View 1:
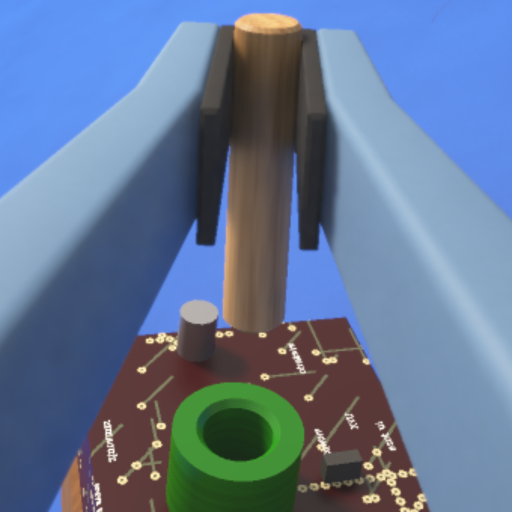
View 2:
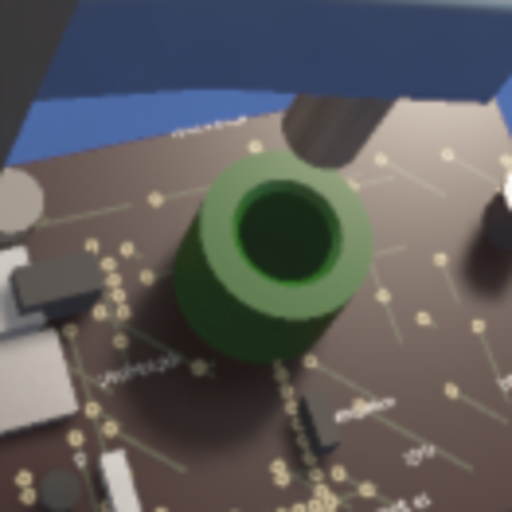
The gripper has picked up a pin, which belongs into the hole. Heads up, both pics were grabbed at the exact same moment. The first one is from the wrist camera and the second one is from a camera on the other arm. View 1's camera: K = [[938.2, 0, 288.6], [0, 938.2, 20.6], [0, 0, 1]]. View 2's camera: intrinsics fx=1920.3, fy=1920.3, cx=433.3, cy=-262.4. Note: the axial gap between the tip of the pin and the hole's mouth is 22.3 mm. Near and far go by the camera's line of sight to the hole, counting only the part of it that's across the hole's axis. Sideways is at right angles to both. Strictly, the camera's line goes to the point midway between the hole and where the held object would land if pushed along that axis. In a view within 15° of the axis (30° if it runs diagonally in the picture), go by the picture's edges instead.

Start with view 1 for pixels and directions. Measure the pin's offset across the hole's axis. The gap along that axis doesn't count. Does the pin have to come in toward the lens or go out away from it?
out

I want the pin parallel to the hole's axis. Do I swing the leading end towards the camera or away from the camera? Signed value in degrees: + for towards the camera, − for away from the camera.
-5

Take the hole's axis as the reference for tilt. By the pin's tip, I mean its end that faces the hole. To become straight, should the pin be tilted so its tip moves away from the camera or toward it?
It should be tilted so its tip moves away from the camera.
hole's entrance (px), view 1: (238, 428)
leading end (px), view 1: (253, 318)
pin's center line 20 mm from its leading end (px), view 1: (260, 184)
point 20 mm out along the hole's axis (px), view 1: (252, 316)
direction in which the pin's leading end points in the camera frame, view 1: [-0.06, 0.97, 0.25]
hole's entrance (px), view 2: (288, 231)
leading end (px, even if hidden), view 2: (319, 135)
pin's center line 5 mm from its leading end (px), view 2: (337, 109)
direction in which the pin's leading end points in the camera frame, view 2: [-0.41, 0.65, 0.64]
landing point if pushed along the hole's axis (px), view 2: (259, 231)
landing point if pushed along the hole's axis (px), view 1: (237, 445)

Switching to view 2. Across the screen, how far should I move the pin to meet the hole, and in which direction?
2.7 mm to the right

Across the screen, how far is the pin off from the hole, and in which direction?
2.7 mm to the left
